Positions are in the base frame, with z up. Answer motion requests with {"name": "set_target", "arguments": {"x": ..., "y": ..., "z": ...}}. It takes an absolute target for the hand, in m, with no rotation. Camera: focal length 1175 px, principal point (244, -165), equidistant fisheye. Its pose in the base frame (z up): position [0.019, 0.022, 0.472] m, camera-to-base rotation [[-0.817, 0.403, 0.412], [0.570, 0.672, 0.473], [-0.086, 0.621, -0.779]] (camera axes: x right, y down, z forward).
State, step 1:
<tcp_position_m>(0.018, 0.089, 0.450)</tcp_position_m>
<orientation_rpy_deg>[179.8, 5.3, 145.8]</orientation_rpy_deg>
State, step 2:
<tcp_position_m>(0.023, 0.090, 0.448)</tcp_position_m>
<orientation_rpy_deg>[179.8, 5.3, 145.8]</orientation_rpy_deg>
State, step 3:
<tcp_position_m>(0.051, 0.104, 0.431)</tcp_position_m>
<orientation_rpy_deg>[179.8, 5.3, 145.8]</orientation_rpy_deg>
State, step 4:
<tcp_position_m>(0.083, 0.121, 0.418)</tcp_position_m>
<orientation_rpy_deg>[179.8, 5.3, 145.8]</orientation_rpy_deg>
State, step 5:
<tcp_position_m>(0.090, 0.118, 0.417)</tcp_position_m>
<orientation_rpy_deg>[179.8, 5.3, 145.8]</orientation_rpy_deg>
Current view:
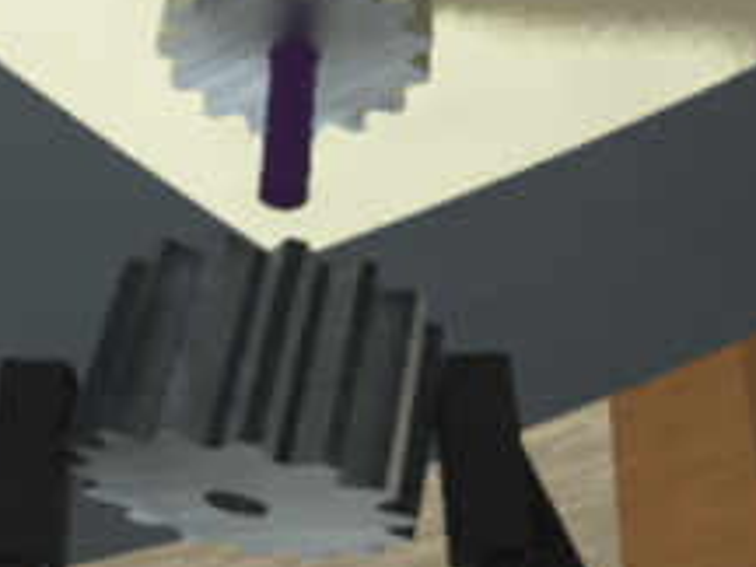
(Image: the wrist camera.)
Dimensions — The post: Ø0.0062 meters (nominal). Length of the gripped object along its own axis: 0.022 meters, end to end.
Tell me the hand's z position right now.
0.417 m
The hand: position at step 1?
(0.018, 0.089, 0.450)
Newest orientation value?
[179.8, 5.3, 145.8]
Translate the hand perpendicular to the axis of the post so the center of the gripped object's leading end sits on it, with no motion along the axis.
{"name": "set_target", "arguments": {"x": 0.091, "y": 0.118, "z": 0.417}}
